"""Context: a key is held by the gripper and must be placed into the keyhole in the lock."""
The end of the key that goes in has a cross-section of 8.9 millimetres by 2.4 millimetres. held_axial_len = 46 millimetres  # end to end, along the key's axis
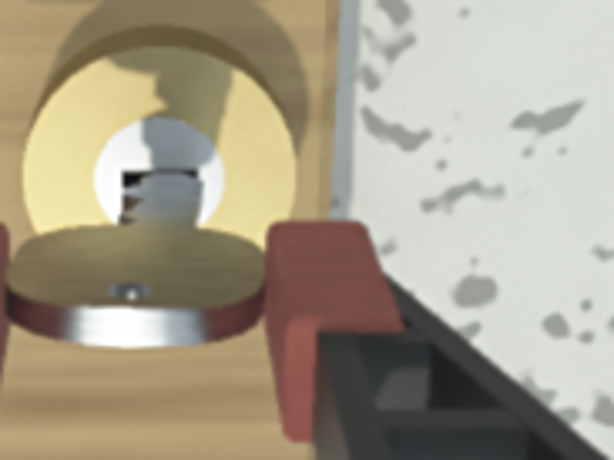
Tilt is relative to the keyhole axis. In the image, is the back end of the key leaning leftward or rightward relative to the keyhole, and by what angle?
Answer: Leftward, 5.8°

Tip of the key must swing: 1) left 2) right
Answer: 1

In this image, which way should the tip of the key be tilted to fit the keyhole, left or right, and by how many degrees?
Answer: Left, 5.8 degrees

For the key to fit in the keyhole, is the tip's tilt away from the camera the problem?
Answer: Yes

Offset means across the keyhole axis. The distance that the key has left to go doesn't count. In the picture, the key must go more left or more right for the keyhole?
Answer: More left

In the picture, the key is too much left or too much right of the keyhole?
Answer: Too much right

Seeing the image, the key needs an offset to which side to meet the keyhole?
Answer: The left
